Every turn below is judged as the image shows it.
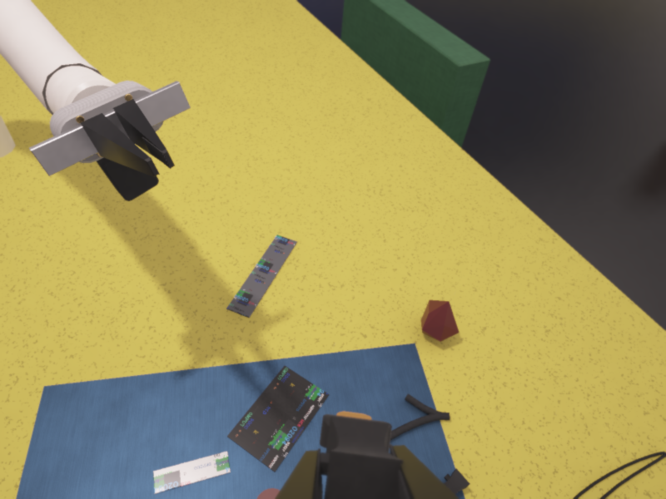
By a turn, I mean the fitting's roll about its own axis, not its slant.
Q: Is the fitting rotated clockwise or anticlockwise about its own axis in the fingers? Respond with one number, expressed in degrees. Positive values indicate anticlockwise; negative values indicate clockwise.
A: -10.6

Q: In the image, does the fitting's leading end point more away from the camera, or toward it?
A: away

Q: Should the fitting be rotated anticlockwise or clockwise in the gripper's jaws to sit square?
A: anticlockwise
